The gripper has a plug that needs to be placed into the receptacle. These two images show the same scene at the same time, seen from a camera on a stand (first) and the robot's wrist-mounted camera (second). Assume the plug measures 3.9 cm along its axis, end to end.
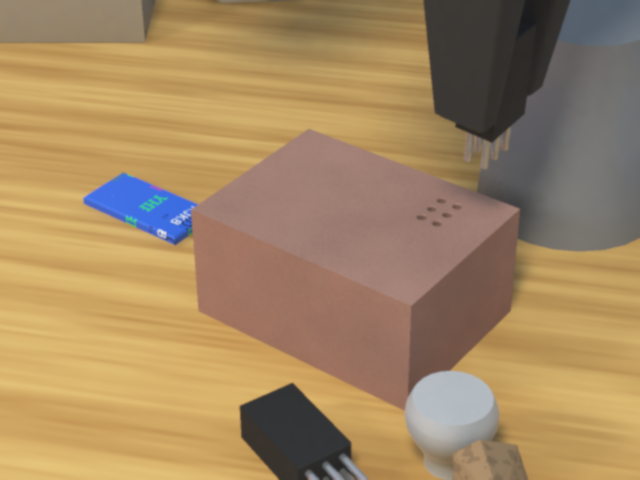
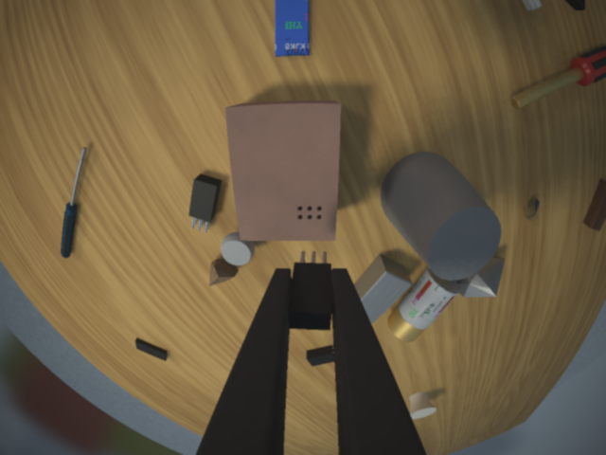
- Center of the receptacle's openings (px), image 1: (439, 211)
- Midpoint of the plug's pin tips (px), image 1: (486, 154)
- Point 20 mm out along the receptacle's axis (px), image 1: (442, 150)
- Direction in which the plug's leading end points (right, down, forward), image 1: [-0.02, 0.76, 0.64]
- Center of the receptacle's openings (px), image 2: (309, 213)
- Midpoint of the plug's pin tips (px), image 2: (313, 256)
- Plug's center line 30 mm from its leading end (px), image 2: (310, 304)
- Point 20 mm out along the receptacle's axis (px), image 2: (309, 232)
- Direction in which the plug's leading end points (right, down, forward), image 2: [0.05, -0.56, 0.82]
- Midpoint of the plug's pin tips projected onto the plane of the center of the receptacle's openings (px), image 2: (313, 233)
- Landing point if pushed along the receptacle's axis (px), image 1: (481, 223)
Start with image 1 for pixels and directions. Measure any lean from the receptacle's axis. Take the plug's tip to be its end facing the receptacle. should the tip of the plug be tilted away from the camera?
no
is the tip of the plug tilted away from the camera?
yes
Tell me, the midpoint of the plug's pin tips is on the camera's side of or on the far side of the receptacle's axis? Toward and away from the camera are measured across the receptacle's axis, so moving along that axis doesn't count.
Camera's side
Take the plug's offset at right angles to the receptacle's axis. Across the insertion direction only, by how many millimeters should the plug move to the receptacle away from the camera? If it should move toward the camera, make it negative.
+4.5 mm
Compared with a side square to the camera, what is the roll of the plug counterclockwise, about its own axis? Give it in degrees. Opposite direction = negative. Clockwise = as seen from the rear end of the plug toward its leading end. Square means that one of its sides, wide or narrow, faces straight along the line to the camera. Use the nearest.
-28
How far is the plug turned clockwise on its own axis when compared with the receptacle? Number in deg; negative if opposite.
0
